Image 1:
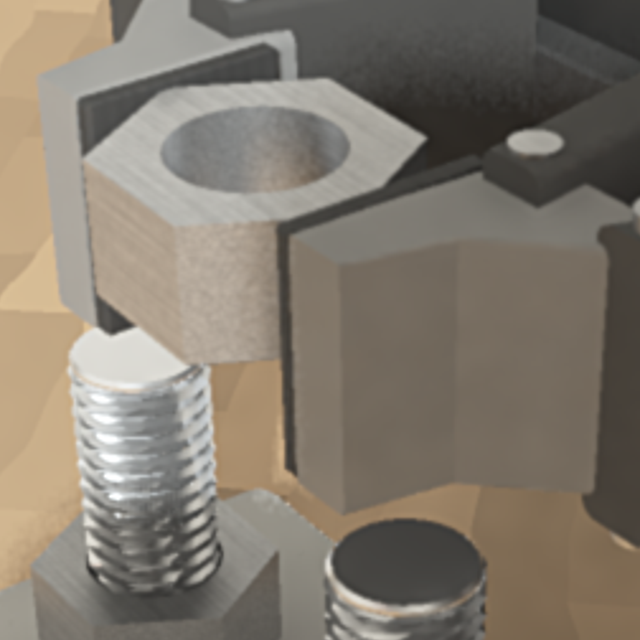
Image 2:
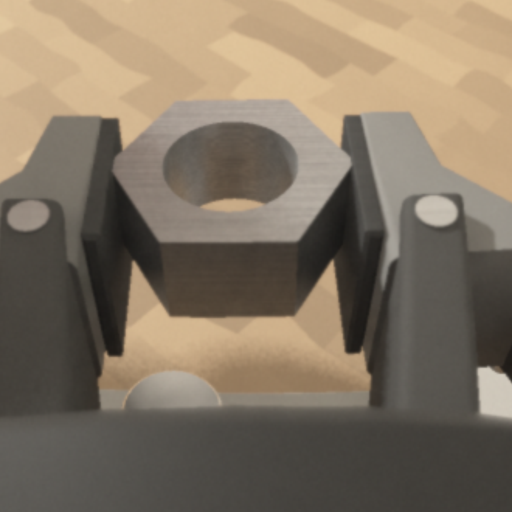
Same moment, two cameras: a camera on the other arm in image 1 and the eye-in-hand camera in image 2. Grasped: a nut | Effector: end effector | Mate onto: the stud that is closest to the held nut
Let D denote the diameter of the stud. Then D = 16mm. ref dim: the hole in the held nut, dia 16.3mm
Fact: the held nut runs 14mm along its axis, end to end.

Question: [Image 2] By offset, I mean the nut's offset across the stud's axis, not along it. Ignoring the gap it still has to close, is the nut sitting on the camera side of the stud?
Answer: No
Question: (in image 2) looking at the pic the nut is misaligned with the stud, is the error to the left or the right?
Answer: to the right
